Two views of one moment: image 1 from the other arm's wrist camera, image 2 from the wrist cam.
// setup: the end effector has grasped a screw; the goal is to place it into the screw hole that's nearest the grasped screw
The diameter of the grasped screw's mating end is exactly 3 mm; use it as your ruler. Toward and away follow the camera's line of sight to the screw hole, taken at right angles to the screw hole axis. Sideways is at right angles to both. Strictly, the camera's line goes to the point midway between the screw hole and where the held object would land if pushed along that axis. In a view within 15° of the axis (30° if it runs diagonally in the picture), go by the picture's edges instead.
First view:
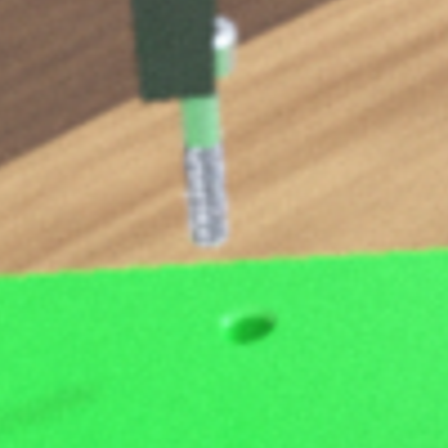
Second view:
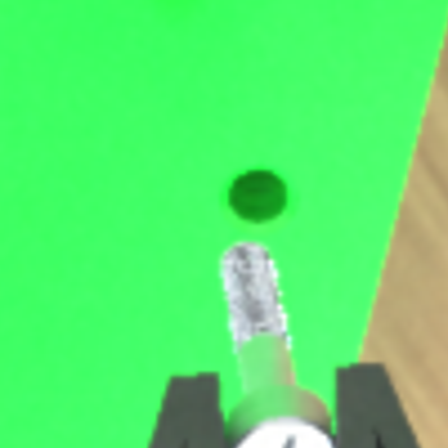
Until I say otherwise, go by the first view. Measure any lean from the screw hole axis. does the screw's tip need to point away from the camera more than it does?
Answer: yes
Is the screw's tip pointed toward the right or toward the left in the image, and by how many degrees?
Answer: Toward the left, 7°
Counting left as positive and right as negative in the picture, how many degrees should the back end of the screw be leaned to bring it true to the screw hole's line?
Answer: 7°
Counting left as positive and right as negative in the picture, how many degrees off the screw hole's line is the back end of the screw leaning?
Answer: -7°
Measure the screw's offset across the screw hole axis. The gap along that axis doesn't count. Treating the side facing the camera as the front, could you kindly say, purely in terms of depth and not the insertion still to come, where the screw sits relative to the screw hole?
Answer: In front of it
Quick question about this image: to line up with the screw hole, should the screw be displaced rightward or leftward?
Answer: It should be displaced rightward.
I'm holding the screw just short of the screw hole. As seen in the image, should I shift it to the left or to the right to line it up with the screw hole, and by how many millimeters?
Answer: To the right, 1.5 mm
